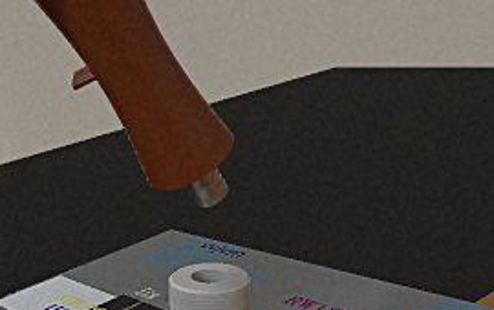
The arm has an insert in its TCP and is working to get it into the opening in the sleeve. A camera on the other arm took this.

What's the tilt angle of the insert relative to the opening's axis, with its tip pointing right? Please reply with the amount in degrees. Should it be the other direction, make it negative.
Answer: 26
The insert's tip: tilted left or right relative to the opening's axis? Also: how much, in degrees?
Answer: Right, 26°
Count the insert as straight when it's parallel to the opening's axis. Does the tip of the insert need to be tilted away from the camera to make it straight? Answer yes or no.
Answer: no
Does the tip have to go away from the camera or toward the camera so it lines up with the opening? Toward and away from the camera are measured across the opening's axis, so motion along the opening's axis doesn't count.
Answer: Toward
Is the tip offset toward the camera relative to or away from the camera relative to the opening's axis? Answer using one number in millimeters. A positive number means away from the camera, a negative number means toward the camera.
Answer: 3.9
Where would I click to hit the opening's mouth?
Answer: (209, 276)
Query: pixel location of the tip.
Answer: (213, 196)
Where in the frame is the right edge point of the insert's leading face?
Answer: (228, 189)
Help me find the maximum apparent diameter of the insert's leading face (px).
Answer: 35 px
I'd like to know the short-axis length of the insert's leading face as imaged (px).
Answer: 17 px
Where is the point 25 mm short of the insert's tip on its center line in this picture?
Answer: (121, 44)
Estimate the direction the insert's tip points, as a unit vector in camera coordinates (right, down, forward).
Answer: [0.47, 0.80, 0.38]
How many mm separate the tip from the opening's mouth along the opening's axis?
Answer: 9.8 mm
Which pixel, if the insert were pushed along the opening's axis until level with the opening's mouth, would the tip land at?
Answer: (215, 265)
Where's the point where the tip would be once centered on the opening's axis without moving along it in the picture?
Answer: (207, 204)
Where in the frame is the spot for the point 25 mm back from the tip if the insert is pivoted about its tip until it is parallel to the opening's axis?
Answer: (208, 10)
